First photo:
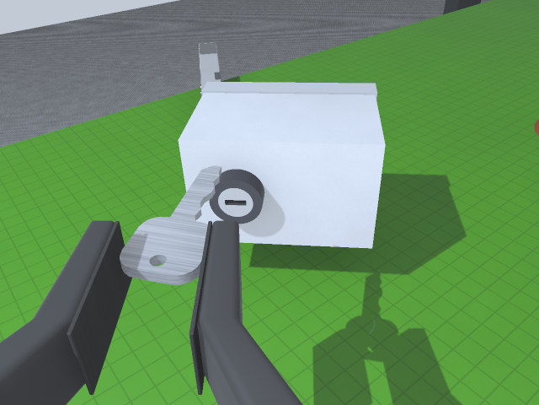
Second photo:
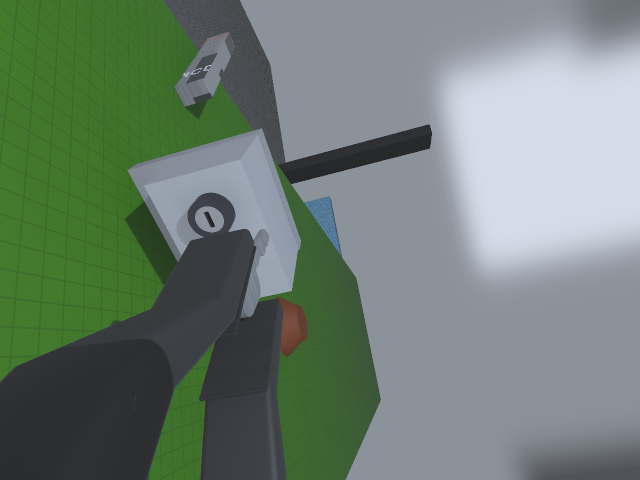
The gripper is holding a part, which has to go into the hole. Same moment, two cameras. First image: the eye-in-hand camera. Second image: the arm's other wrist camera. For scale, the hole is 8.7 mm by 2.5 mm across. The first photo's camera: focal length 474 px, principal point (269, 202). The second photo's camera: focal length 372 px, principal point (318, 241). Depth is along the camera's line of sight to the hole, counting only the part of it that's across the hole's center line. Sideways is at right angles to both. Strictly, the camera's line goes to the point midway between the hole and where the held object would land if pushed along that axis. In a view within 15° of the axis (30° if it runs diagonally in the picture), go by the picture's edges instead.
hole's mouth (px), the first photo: (235, 202)
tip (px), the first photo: (217, 168)
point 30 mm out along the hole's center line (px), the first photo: (222, 252)
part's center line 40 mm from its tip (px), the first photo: (165, 253)
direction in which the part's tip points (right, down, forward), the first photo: [0.23, -0.57, 0.79]
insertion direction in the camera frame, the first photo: [0.10, -0.58, 0.81]
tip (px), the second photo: (266, 235)
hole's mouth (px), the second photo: (209, 219)
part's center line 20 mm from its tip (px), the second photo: (255, 256)
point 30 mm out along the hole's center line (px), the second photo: (189, 251)
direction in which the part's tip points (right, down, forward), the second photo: [0.07, -0.38, 0.92]
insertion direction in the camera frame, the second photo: [0.03, -0.50, 0.87]
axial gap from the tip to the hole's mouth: 0.0296 m
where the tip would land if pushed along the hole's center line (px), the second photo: (275, 206)
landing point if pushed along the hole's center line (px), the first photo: (233, 126)
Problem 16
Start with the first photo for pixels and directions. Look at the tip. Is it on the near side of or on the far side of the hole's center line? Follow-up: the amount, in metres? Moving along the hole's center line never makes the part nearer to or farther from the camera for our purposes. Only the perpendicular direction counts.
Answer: near side, 0.0327 m
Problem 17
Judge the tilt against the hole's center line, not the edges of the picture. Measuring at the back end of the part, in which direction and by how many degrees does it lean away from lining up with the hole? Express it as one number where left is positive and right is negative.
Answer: +7°
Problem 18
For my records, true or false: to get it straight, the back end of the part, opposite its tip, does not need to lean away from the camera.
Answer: True
